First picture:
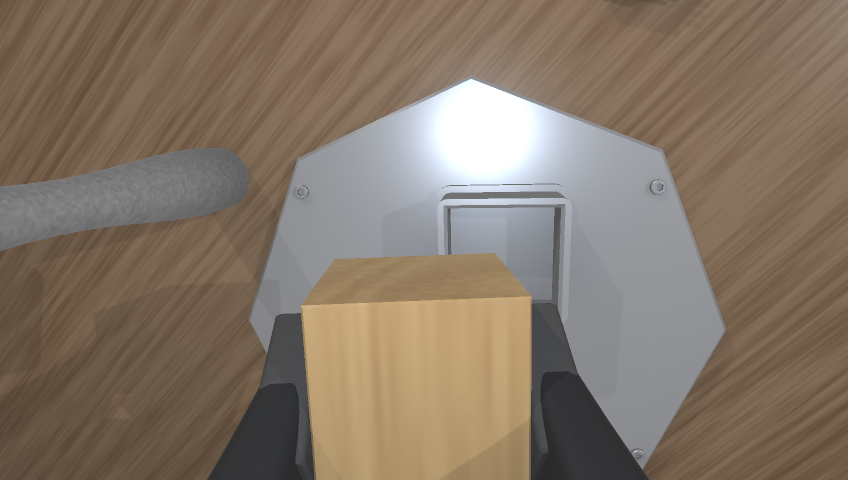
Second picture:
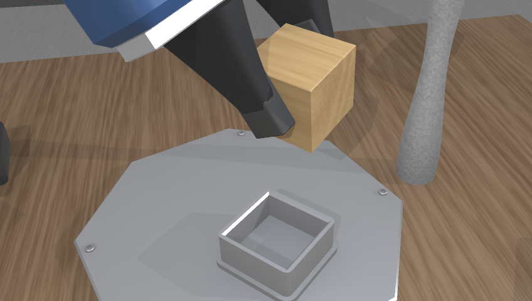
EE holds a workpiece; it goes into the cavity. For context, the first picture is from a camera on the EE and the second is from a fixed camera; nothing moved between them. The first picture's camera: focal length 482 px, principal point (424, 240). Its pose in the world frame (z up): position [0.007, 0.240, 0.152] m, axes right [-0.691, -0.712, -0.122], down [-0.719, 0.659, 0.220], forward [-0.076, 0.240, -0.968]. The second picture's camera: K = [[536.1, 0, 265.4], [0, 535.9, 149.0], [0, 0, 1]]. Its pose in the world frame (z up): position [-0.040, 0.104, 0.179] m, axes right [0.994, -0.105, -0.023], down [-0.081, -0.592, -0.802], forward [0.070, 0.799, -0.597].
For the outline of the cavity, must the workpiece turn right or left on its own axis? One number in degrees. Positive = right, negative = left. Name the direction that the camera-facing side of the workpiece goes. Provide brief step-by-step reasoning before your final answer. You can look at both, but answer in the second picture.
Across its leading end, its midline runs from (268, 103) to (333, 129)
Matched to the cavity, that would run from (268, 102) to (333, 129)
So it's rolled about 0°
Answer: 0
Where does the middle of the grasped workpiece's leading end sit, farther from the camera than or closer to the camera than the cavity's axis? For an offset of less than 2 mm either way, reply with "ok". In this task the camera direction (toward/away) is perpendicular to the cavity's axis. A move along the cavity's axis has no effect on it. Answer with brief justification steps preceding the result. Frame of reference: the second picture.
The second picture: leading end at (299, 115), cavity at (277, 227)
The first picture: leading end at (417, 331), cavity at (503, 263)
Let g be the gap along the axis, d the offset away from the second picture's camera, and s the offset to the right in the second picture
s ≈ 8.9 mm
In the second picture it looks 42.2 mm out along the axis: 0.71 g + 0.71 d - 0.02 s = 42.2
In the first picture it looks -17.7 mm across the axis (right is positive): -0.89 d - 0.45 s = -17.7
Solving: g = 44.3 mm, d = 15.4 mm
Answer: Farther
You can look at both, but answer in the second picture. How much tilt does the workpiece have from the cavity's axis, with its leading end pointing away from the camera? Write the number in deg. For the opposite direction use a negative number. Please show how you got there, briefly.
If it were straight, the workpiece would be seen about 57° from end-on
It's seen about 48° from end-on
Its tail end leans 57 - 48 = 9° closer to the camera, so its leading end points farther from the camera
Answer: 9
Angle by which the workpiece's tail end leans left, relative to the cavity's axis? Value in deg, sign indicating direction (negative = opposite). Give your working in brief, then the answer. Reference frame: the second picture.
Leading end at (299, 115)
20 mm back along its center line: (298, 73)
If it were straight, that would be at (300, 69)
The difference has a component of 2.6 px left
At about 2.79 px/mm, that's 2.6 / 2.79 = 0.9 mm
Its tail end leans asin(0.9 / 20) = 3° that way, so its leading end points right
Answer: 3
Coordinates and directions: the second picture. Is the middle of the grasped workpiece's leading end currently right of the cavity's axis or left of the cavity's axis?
Right
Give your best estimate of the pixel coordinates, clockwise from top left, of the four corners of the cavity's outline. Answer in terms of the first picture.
(447, 208), (561, 207), (558, 315), (448, 314)
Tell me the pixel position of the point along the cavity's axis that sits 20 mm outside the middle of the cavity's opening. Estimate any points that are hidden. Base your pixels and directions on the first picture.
(506, 285)
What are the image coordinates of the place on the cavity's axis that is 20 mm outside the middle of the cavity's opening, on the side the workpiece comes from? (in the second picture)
(276, 190)
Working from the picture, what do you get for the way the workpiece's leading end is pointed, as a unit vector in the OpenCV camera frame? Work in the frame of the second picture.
[0.08, 0.70, 0.71]
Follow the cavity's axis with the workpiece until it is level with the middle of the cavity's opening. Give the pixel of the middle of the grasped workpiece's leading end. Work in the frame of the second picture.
(298, 202)
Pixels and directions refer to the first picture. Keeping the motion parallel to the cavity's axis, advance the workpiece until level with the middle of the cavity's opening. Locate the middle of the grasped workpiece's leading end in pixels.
(439, 267)
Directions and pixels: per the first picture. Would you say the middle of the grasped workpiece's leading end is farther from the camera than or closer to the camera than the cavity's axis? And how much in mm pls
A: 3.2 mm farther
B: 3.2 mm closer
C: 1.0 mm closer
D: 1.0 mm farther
A
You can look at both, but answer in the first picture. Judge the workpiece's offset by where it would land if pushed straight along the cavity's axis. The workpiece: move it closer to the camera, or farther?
Closer
